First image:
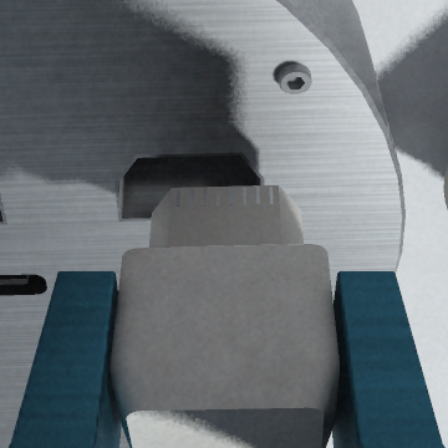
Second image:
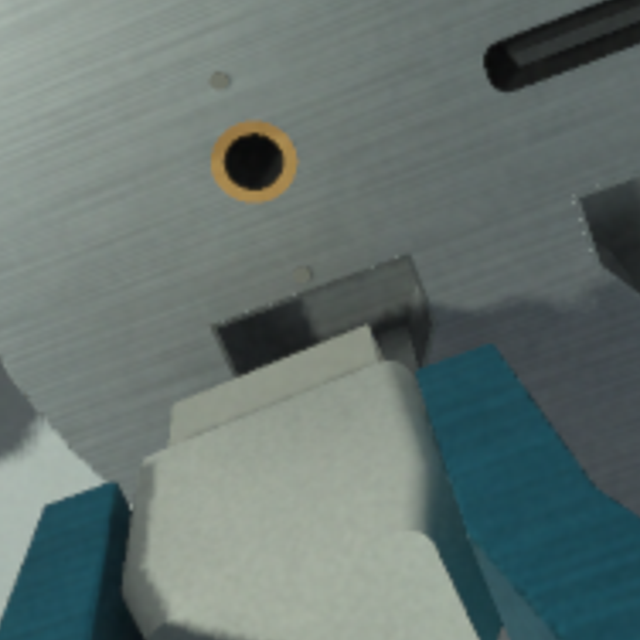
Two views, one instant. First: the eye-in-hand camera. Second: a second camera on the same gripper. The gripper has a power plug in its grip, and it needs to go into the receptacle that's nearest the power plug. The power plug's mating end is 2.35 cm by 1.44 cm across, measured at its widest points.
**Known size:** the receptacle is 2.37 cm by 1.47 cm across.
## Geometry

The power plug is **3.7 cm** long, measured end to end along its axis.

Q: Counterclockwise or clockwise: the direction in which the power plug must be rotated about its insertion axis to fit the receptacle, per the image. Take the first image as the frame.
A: clockwise

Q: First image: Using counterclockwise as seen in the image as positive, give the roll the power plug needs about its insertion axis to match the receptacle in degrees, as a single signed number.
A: -2

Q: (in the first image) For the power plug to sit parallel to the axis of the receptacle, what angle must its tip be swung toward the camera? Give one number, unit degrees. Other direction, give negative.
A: -1

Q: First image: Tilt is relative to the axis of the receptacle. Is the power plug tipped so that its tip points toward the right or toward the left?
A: Its tip points toward the right.

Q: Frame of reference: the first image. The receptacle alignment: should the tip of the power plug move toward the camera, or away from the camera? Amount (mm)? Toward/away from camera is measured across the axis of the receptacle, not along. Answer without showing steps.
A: away, 2.2 mm

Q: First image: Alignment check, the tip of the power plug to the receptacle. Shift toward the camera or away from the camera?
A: away
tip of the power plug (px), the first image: [226, 216]
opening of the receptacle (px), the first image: [190, 187]
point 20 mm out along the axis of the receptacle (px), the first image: [190, 285]
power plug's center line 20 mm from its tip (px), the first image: [226, 325]
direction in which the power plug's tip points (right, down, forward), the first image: [0.00, -0.65, 0.76]
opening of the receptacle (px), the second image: [332, 346]
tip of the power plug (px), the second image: [295, 416]
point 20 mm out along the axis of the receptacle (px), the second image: [343, 441]
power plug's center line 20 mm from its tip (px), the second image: [306, 524]
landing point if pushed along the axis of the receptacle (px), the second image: [293, 377]
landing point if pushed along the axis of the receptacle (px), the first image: [224, 177]

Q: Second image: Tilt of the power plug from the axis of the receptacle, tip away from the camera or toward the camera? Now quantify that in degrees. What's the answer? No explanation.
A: away, 1°

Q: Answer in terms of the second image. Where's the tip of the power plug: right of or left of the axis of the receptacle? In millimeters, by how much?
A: left, 4.9 mm

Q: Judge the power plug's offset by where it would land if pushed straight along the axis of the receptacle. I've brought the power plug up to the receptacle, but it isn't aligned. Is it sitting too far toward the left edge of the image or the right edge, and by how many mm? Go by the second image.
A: The left edge, 4.9 mm
